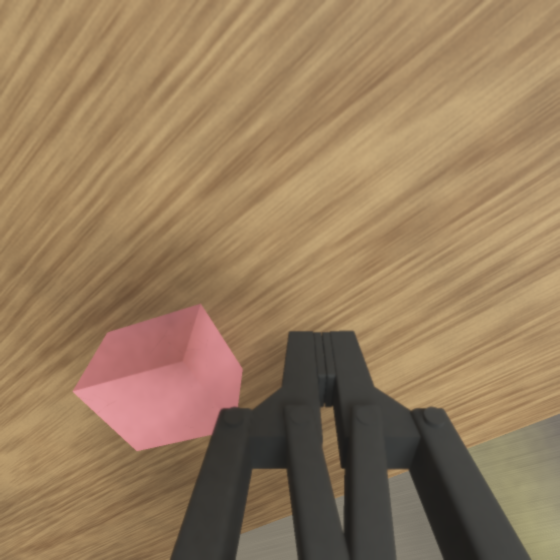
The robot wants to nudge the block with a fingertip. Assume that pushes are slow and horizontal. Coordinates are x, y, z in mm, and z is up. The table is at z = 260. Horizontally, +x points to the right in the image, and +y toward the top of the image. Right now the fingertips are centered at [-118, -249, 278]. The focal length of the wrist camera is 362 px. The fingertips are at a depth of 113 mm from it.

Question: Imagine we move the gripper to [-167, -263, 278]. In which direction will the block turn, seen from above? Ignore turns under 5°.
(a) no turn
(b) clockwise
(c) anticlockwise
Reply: c

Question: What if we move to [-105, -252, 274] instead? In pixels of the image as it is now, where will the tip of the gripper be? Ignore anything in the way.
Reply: [360, 344]

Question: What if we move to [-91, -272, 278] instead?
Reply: [396, 394]
